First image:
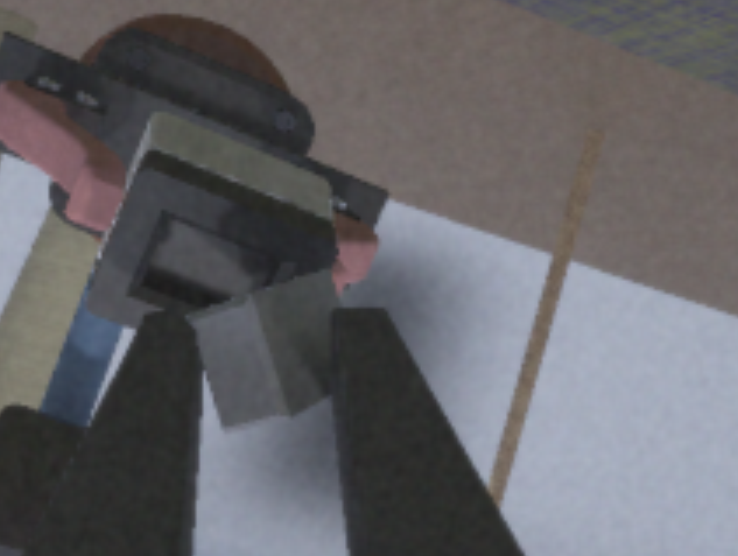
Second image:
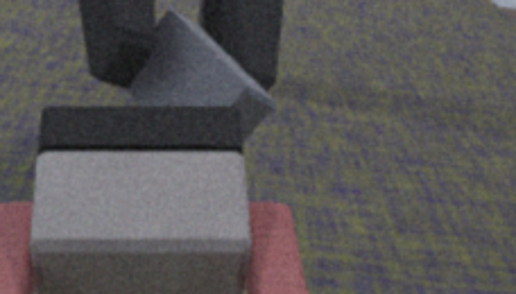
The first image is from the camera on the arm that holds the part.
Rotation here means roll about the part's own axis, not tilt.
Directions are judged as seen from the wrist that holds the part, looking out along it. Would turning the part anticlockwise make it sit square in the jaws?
no
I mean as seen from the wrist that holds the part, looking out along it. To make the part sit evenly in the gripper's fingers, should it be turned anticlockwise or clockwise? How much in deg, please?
clockwise, 18°
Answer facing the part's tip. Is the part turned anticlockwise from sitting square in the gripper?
no
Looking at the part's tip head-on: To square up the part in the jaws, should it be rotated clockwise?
no
